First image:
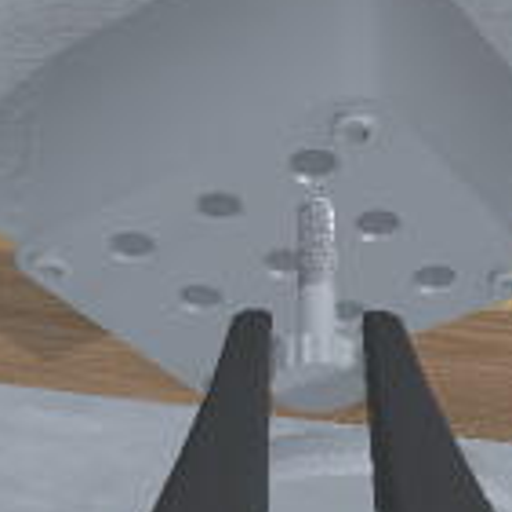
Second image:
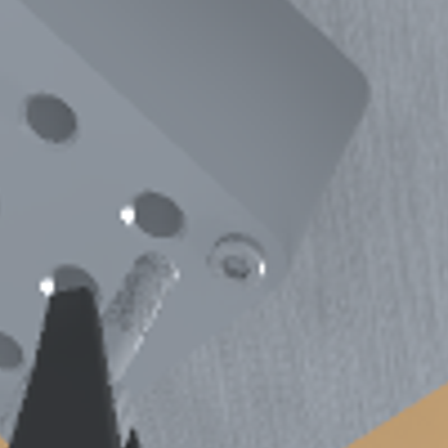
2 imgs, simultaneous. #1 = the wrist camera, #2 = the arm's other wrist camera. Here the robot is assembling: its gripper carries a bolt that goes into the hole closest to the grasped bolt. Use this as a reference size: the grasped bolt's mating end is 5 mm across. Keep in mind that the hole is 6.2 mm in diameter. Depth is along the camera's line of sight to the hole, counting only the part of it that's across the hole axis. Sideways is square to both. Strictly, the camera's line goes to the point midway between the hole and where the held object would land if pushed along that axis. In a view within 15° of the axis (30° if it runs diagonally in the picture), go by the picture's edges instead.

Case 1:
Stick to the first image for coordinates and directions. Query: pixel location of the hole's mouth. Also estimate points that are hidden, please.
[313, 167]

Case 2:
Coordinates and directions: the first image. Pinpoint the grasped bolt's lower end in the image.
[315, 207]

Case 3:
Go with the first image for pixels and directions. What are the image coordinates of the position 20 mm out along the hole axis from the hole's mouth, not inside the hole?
[314, 285]

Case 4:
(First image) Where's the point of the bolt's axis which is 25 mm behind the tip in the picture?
[317, 370]

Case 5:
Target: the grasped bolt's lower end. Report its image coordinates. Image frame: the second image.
[156, 269]

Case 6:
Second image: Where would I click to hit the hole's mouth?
[154, 219]

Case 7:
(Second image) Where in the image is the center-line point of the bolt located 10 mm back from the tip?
[125, 323]

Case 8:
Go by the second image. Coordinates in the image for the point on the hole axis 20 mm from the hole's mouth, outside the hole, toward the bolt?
[92, 321]

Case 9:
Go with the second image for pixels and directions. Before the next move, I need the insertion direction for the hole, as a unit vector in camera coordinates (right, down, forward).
[0.38, -0.54, 0.75]

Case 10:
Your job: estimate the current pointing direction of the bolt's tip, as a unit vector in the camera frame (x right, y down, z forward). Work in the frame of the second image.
[0.38, -0.54, 0.75]

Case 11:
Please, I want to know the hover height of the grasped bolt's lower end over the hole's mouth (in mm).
10.1 mm

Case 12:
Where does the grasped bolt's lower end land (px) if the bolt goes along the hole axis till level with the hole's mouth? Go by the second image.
[185, 219]

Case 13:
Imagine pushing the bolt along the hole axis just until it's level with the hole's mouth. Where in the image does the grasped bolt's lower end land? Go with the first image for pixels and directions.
[315, 149]

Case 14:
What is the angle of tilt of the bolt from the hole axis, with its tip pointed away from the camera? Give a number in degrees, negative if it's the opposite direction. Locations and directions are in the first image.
0

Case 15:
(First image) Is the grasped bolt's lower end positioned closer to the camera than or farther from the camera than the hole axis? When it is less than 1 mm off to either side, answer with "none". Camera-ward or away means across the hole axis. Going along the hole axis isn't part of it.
closer
